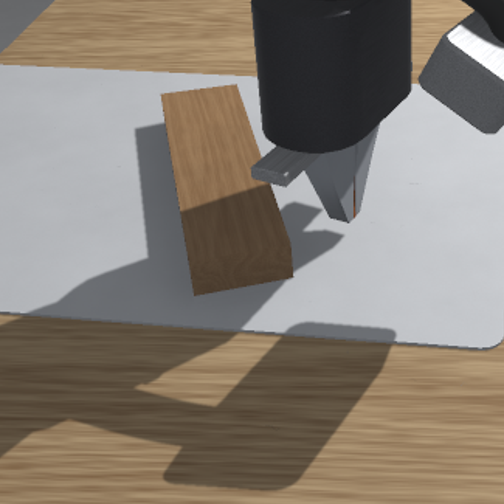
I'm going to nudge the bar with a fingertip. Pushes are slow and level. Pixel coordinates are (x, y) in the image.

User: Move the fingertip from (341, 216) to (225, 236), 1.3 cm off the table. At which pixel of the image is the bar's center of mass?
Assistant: (218, 174)

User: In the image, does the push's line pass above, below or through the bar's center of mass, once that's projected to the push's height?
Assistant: Below it

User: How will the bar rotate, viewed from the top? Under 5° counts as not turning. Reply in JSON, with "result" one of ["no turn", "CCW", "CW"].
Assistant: {"result": "CW"}
